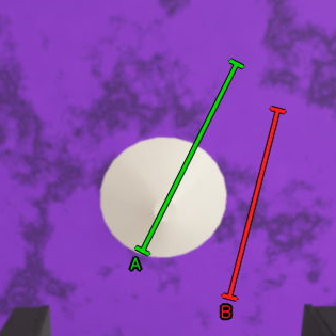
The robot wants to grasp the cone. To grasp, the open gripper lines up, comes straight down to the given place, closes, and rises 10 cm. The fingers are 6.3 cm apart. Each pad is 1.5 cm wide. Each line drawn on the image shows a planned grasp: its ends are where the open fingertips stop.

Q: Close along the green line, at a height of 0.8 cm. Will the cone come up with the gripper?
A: No
